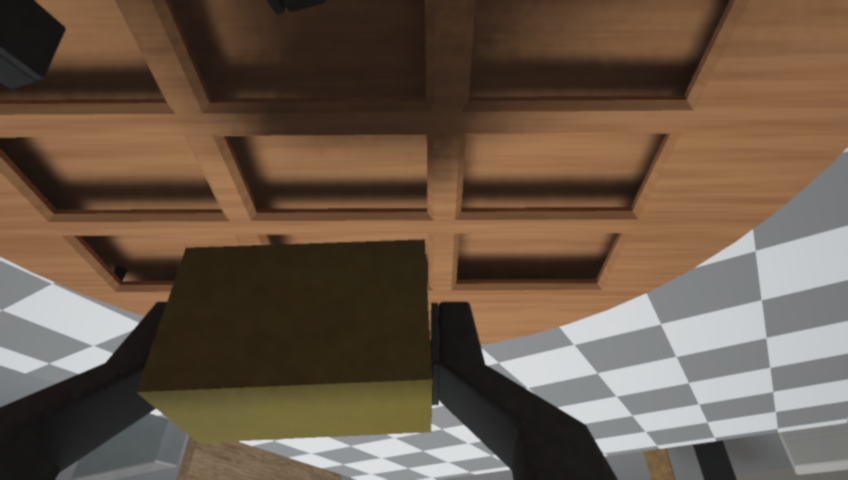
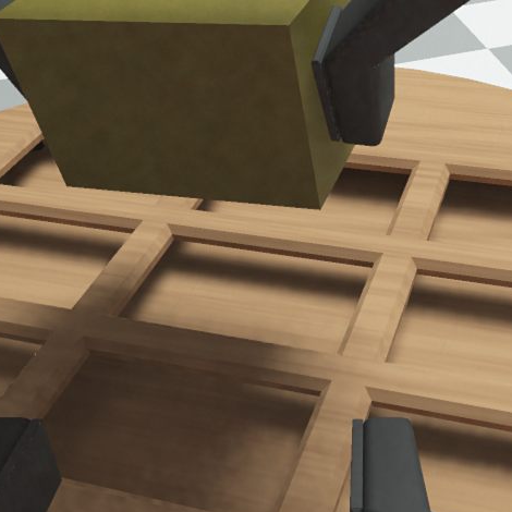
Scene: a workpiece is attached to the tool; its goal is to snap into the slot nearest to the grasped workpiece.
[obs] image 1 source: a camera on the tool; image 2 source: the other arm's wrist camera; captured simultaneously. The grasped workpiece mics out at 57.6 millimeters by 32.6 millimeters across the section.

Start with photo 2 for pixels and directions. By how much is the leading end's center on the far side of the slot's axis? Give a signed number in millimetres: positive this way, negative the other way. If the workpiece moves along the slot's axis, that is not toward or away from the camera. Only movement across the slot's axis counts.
1

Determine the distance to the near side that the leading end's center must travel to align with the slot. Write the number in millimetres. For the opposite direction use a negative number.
1

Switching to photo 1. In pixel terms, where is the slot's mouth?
(333, 181)

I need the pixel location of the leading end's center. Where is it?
(318, 281)

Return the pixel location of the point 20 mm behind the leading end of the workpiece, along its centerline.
(309, 349)

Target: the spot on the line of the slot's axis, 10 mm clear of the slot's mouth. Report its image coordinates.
(329, 205)

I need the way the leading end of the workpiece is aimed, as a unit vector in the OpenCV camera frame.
[-0.04, -0.78, 0.63]

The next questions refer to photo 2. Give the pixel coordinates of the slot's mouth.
(245, 282)

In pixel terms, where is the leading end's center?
(219, 154)

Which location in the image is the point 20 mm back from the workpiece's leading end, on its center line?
(195, 66)

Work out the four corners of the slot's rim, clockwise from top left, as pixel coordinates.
(170, 228), (374, 256), (336, 348), (109, 309)

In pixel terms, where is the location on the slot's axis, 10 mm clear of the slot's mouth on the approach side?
(238, 251)

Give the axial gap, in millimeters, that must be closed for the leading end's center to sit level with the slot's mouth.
36 mm

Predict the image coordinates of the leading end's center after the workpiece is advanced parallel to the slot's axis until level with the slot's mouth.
(247, 279)

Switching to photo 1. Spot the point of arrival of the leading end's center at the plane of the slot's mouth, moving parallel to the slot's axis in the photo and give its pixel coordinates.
(334, 184)
